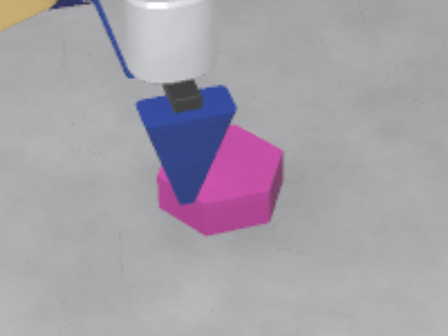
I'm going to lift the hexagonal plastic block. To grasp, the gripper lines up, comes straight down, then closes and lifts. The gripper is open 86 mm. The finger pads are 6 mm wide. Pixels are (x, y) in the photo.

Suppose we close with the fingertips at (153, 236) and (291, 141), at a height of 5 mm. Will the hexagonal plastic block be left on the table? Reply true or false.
false
